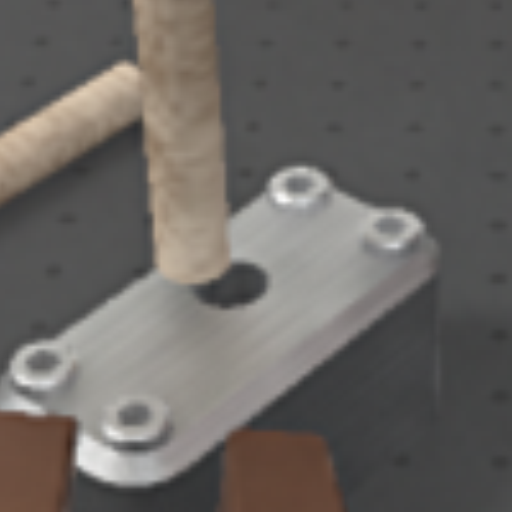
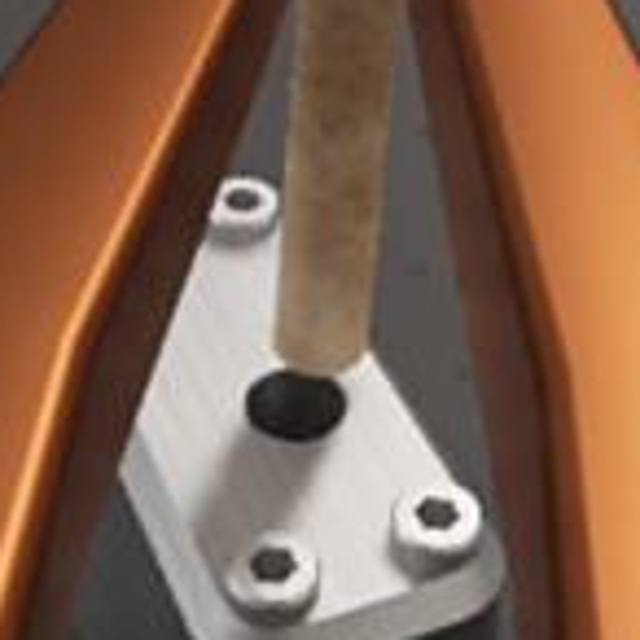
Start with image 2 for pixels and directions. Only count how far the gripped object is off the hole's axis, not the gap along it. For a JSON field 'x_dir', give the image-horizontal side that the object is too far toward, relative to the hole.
right
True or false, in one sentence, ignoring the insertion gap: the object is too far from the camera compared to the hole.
True, it is too far from the camera.
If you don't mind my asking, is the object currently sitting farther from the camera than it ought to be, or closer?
farther
